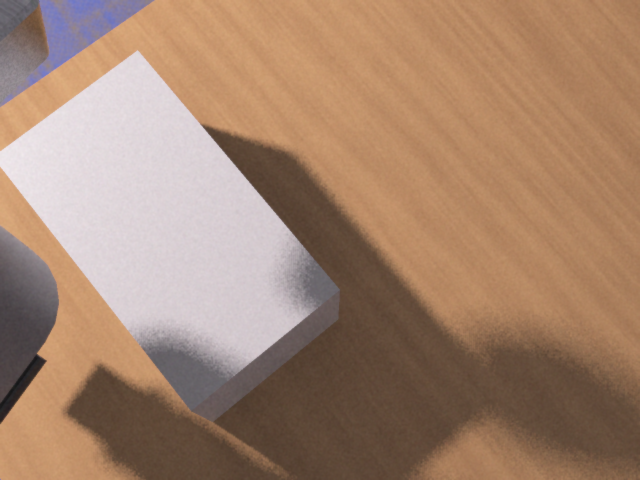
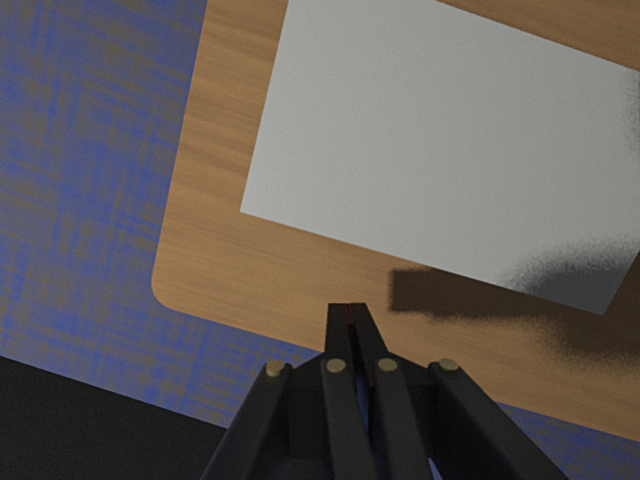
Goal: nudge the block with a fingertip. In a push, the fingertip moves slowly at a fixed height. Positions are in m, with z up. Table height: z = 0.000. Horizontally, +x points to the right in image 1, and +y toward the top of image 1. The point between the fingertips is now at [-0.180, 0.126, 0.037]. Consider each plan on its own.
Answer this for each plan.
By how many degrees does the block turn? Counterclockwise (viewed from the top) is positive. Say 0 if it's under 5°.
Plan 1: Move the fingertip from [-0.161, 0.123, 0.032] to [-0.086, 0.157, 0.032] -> 33
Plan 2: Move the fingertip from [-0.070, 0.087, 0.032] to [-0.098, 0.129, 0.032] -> 0
